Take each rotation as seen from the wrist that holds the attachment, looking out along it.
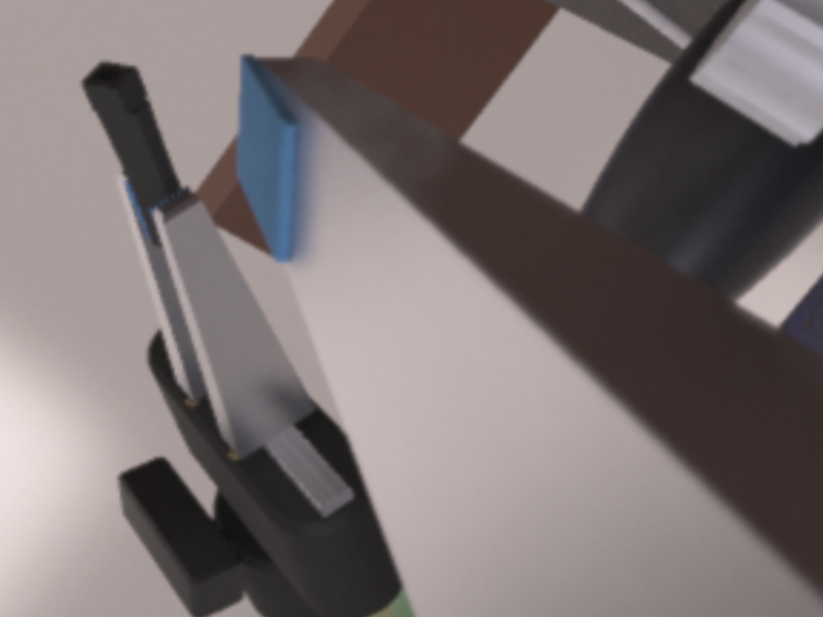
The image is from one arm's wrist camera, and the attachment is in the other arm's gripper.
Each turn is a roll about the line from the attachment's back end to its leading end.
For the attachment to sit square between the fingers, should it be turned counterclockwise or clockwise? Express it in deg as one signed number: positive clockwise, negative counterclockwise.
-25
